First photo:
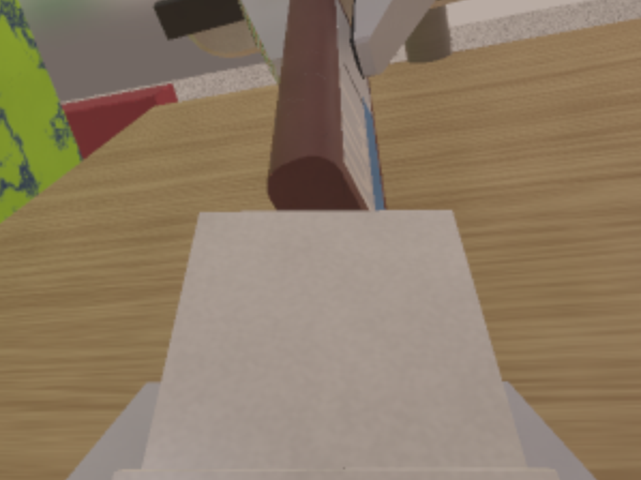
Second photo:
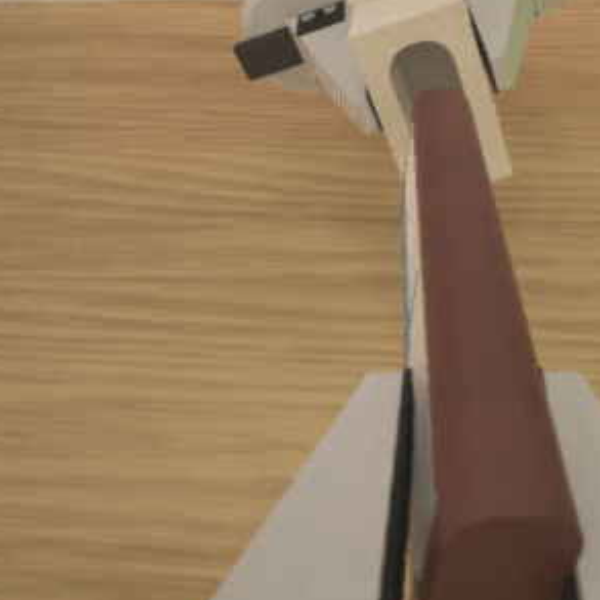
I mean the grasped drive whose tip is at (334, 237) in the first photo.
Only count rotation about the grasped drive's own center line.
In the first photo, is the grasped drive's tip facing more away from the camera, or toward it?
toward
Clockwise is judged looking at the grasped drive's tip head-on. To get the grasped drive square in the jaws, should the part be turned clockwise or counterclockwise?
clockwise
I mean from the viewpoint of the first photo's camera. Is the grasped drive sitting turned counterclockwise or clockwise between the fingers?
counterclockwise
